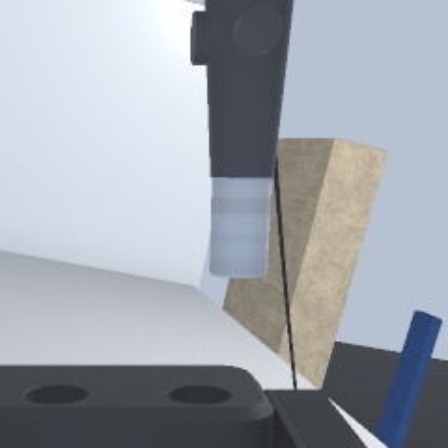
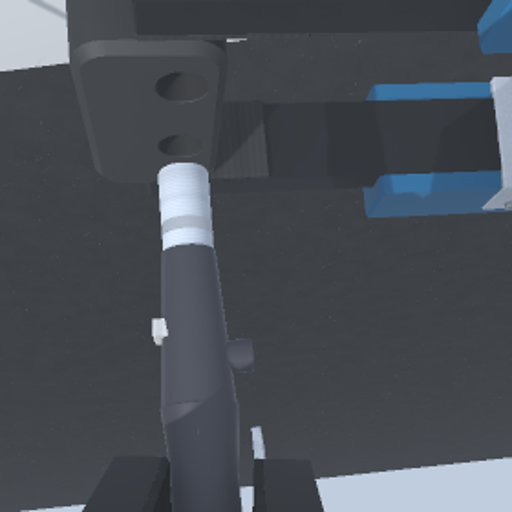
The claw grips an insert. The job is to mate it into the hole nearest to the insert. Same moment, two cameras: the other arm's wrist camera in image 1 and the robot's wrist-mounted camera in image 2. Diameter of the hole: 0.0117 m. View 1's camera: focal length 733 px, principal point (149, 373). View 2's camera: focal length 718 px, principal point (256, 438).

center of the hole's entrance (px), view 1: (198, 394)
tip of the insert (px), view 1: (238, 274)
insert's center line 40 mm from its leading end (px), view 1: (247, 30)
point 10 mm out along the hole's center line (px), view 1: (200, 341)
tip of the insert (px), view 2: (183, 173)
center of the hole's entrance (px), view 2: (182, 87)
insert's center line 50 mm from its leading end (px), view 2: (200, 415)
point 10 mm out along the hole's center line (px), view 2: (185, 132)
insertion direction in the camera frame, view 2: [-0.08, -0.99, 0.07]
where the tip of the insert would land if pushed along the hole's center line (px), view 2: (175, 70)
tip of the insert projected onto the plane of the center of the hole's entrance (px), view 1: (233, 392)

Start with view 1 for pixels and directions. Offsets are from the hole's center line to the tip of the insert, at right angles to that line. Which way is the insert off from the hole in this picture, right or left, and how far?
Right, 6.4 mm

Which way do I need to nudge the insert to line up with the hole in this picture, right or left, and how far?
Left, 6.4 mm

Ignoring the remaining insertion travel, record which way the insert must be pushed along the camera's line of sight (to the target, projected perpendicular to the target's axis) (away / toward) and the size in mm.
Toward, 2.2 mm

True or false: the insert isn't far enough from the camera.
False
